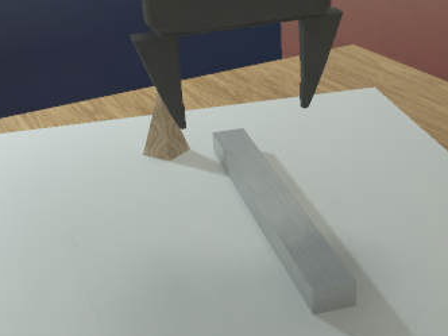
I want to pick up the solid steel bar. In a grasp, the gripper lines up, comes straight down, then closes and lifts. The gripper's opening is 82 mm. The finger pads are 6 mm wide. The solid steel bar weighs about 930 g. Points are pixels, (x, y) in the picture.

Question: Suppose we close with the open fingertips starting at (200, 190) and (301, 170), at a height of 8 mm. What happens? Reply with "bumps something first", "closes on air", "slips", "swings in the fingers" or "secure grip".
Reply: swings in the fingers
